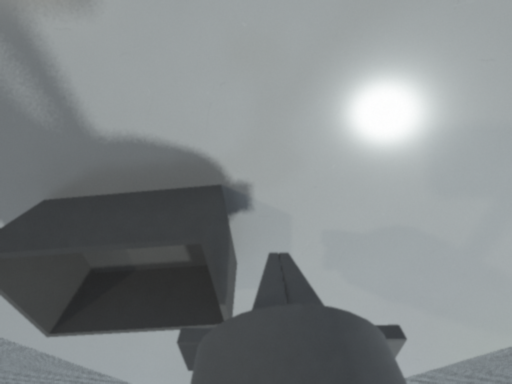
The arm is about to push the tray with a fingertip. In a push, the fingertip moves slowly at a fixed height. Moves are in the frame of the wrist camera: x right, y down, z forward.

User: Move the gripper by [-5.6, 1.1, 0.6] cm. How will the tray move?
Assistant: It slides along with almost no turn.
